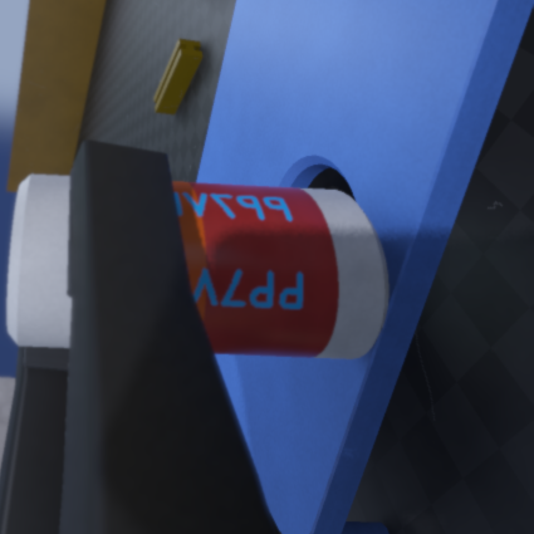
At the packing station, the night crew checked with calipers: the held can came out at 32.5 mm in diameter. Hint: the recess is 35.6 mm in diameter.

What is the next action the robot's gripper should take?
Tilt the held can's rear end 3° toward the top of the picture and 6° to the near side, pivoting on its leading end. Shift the held can 7 mm toward the top of the picture and 20 mm to the far side. Then guide it straight in.
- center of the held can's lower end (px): [345, 270]
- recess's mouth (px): [309, 235]
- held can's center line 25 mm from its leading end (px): [225, 265]
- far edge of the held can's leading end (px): [312, 265]
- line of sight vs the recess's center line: 59°
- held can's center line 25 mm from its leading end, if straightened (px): [229, 260]
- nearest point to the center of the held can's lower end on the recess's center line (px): [292, 233]
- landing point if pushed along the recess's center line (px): [365, 272]
